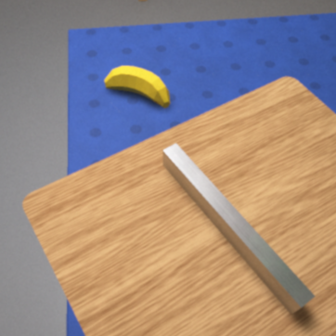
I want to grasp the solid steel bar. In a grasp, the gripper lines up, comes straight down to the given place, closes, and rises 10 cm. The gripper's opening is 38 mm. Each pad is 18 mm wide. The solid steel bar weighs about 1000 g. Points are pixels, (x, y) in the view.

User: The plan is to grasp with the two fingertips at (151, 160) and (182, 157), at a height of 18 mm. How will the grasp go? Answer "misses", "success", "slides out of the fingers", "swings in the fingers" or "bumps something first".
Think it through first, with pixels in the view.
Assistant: Way in: a finger hits the solid steel bar at (188, 156).
Answer: bumps something first
